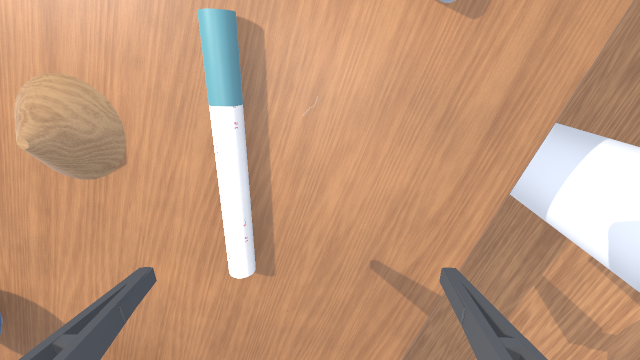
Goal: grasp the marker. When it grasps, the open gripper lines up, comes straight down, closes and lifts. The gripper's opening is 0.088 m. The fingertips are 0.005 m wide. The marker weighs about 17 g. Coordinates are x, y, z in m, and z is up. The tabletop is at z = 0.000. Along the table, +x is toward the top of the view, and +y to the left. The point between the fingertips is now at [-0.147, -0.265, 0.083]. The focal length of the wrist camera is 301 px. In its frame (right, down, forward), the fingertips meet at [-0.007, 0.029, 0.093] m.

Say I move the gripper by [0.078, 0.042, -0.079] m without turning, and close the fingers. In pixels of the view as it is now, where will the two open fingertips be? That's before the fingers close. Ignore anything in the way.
[120, 19] and [312, 15]

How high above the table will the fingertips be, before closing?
0.004 m

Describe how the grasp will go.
It's held firmly, and lifts cleanly.

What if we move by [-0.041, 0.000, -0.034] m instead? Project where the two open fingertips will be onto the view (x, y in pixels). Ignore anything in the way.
[212, 295] and [400, 296]

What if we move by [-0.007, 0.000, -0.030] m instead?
[197, 238] and [411, 238]

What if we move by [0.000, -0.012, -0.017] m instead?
[211, 243] and [456, 243]

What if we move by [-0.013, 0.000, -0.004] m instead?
[169, 296] and [429, 297]
